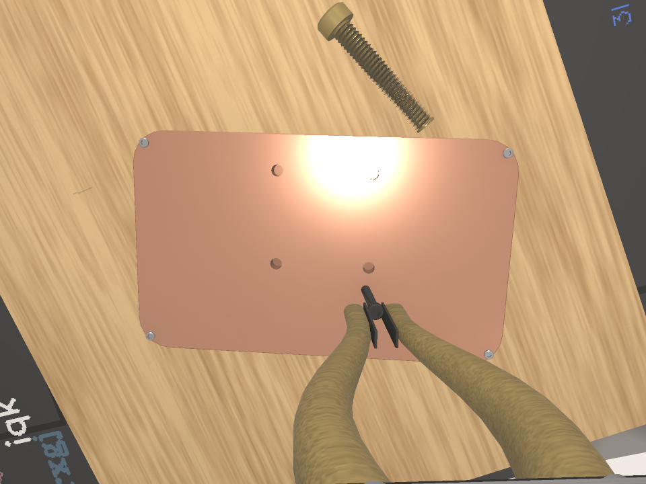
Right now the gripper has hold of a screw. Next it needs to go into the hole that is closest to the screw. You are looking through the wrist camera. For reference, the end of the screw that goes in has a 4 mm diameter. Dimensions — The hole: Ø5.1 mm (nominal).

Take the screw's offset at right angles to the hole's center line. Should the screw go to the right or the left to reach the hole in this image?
The right

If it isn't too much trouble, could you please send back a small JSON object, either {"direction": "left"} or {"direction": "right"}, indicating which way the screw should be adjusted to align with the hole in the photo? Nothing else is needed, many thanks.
{"direction": "right"}

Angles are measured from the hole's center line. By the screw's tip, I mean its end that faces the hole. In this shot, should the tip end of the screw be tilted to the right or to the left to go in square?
It should be tilted to the right.

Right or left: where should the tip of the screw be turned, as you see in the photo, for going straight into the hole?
right

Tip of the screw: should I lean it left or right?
Right.

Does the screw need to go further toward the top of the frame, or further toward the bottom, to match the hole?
Further toward the top

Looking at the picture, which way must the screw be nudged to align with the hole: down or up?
Up
